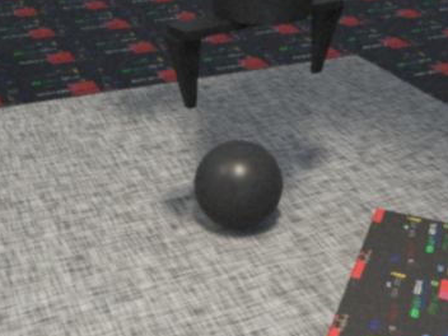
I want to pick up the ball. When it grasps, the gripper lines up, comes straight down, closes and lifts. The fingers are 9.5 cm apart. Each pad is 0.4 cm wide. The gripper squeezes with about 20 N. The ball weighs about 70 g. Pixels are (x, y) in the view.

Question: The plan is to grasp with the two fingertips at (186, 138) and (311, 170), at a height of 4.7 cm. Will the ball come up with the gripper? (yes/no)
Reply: no
